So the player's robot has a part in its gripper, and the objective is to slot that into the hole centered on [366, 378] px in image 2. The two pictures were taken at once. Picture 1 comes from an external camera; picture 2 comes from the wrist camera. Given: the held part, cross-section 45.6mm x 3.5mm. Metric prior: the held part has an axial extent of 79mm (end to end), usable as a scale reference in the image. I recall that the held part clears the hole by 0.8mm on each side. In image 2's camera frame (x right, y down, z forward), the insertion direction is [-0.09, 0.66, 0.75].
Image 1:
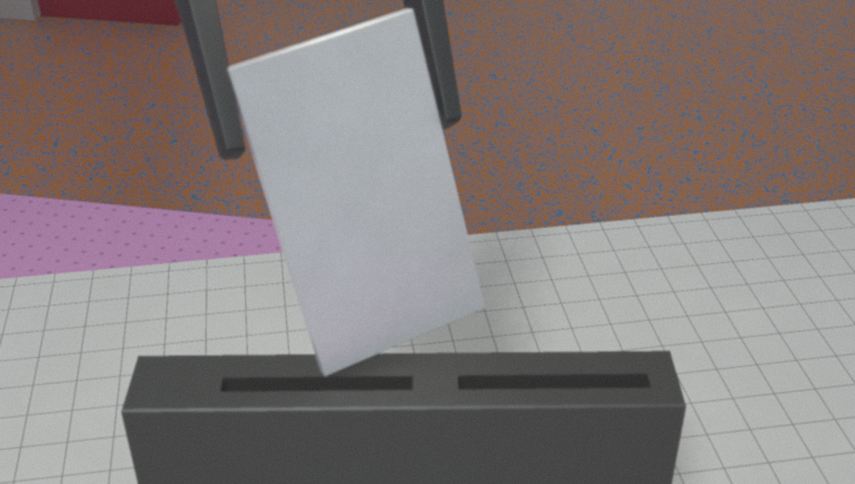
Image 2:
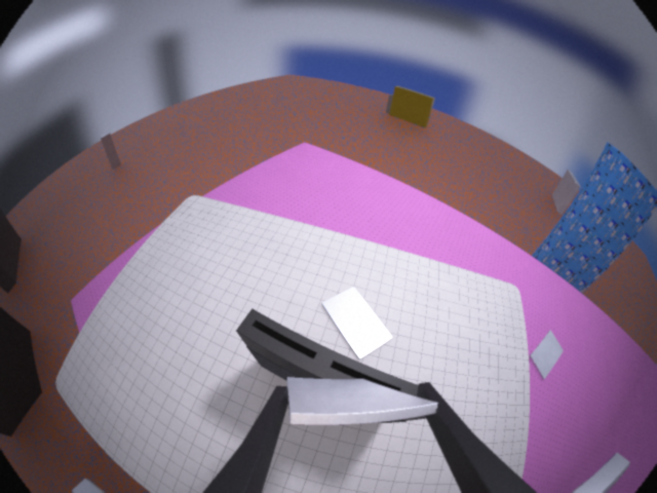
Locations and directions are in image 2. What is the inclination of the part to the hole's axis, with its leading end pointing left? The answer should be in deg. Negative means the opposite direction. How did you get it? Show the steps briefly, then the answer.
Leading end at [325, 381]
50 mm back along its center line: [346, 398]
If it were straight, that would be at [333, 362]
The difference has a component of 13.7 px right
At about 2.49 px/mm, that's 13.7 / 2.49 = 5.5 mm
Its back end leans asin(5.5 / 50) = 6° that way, so its leading end points left
So: +6
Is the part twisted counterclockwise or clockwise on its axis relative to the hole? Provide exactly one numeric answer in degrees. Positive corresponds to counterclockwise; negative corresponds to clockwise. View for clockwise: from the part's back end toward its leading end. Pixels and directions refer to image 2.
+25
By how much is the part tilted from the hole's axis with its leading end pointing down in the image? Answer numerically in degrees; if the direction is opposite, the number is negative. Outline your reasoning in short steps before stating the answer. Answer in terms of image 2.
Leading end at [325, 381]
50 mm back along its center line: [346, 398]
If it were straight, that would be at [333, 362]
The difference has a component of 35.4 px down in the image
At about 2.34 px/mm, that's 35.4 / 2.34 = 15.1 mm
Its back end leans asin(15.1 / 50) = 18° that way, so its leading end points up in the image
So: -18
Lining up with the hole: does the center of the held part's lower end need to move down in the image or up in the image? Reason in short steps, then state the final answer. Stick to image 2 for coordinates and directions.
Leading end at [325, 381], hole at [366, 378]
Gap along the axis ≈ 3.1 mm
Pushed straight in, it lands at [325, 382]
Its miss has a component of 3.8 px down in the image
Scale that way ≈ 1.54 px/mm
Offset = 3.8 / 1.54 = 2.5 mm
So: up
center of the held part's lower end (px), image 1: [404, 339]
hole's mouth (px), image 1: [317, 383]
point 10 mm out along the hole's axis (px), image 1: [314, 353]
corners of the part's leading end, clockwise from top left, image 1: [320, 371], [479, 303], [485, 308], [324, 376]
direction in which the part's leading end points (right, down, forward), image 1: [0.24, 0.90, 0.37]
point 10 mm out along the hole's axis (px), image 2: [369, 375]
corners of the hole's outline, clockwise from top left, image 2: [333, 360], [401, 388], [398, 395], [329, 367]
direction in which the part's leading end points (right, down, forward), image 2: [-0.19, 0.39, 0.90]
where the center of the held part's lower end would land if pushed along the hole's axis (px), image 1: [404, 348]
